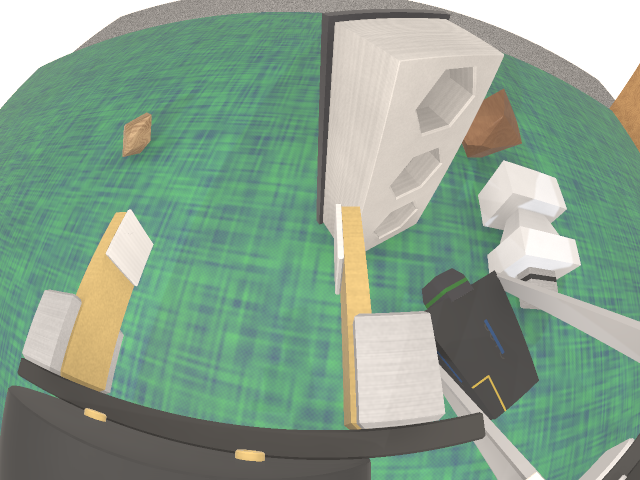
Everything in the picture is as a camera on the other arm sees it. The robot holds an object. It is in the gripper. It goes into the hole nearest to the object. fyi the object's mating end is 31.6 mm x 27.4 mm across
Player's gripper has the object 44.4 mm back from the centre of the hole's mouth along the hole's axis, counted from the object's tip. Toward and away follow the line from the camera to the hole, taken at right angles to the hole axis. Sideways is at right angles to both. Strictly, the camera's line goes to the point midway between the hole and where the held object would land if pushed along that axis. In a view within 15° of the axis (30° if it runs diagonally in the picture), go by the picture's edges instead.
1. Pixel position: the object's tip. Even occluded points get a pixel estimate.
x=438, y=280
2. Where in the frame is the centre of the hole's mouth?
x=396, y=220
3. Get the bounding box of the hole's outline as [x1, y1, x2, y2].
[374, 202, 416, 237]
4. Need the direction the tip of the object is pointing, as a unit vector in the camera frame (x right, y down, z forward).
[-0.39, -0.74, 0.54]
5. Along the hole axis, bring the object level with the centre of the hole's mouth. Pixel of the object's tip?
x=395, y=222
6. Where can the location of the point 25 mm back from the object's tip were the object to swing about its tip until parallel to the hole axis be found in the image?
x=461, y=315
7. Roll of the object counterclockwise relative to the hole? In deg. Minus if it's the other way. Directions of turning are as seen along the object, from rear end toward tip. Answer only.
-1
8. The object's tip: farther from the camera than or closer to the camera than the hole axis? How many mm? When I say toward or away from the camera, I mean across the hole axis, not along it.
1.9 mm farther
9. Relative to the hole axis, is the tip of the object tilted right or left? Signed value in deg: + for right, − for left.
1
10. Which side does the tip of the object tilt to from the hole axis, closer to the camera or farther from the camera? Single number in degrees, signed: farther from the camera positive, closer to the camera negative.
11
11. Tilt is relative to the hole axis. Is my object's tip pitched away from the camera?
Yes.
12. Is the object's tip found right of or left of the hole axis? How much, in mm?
0.9 mm left
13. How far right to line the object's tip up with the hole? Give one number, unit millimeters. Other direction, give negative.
0.9
